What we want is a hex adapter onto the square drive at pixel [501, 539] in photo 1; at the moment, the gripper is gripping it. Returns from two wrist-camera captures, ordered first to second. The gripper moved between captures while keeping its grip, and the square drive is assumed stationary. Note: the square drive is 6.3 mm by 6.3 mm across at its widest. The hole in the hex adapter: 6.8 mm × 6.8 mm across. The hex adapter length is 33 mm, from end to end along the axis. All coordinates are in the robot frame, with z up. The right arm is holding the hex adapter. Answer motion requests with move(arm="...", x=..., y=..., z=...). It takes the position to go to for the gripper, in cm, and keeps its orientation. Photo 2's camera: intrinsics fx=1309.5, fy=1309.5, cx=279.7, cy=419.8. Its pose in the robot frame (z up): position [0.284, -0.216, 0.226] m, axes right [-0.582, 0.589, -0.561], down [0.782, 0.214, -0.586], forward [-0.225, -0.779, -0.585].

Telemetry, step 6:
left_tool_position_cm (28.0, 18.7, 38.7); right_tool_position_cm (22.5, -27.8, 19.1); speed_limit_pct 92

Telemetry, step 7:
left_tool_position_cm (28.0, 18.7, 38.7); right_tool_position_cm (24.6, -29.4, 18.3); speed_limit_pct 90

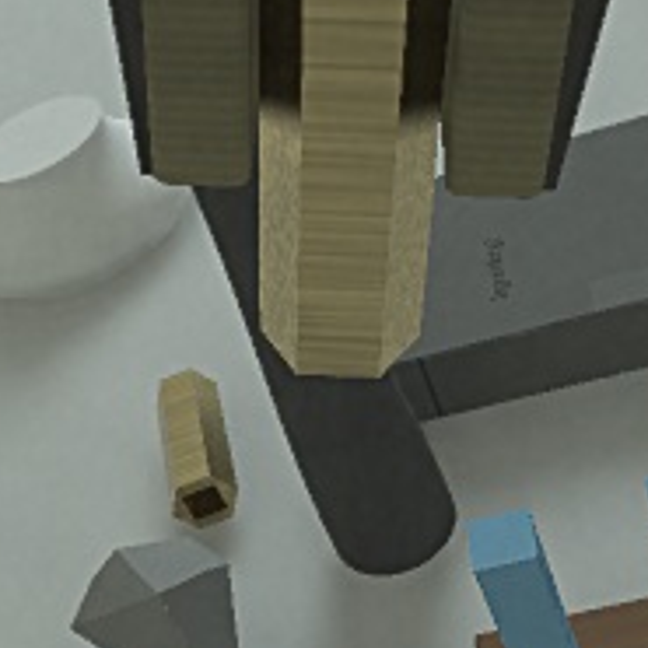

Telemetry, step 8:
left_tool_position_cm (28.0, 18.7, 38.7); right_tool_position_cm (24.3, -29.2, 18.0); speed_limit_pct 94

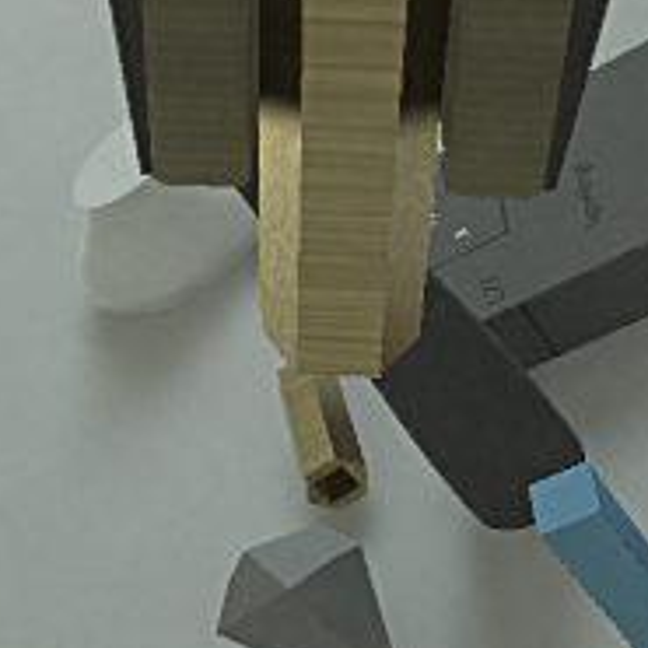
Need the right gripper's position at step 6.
(22.5, -27.8, 19.1)

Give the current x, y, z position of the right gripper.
(24.3, -29.2, 18.0)

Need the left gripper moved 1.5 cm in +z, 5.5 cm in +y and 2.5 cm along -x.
move(arm="left", x=25.5, y=24.2, z=40.2)
